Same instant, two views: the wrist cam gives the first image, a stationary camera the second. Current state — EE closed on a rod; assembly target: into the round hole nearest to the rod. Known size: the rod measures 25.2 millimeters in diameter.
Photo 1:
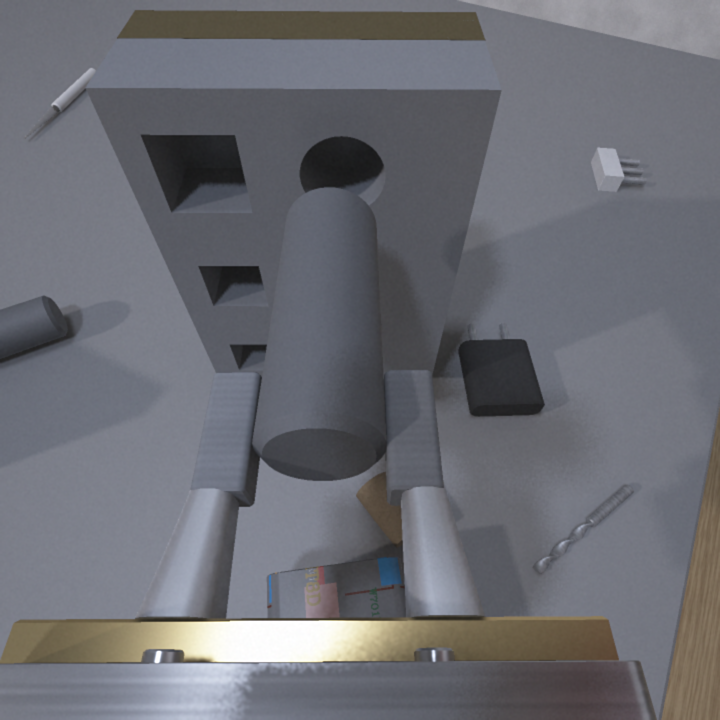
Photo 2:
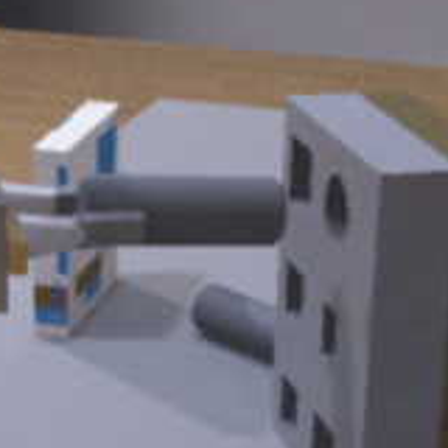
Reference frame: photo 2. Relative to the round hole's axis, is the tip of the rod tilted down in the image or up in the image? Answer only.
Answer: Down
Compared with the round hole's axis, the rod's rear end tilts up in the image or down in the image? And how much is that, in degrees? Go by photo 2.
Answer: 4 degrees up
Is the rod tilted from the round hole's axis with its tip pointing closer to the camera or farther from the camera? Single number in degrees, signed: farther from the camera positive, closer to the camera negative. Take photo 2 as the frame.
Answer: 1
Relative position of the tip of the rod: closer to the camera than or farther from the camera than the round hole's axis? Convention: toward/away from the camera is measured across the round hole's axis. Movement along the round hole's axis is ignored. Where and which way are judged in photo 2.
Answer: Farther
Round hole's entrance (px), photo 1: [342, 177]
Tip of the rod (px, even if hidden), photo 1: [331, 224]
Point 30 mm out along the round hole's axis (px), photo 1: [340, 244]
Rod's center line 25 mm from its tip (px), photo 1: [328, 285]
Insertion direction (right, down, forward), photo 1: [0.00, -0.83, 0.56]
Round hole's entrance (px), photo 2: [336, 210]
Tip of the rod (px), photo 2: [277, 212]
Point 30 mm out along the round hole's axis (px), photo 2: [256, 214]
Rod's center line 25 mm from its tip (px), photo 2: [210, 211]
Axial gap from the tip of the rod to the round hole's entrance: 21.2 mm
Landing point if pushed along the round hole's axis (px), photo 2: [333, 208]
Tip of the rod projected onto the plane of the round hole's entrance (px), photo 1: [333, 178]
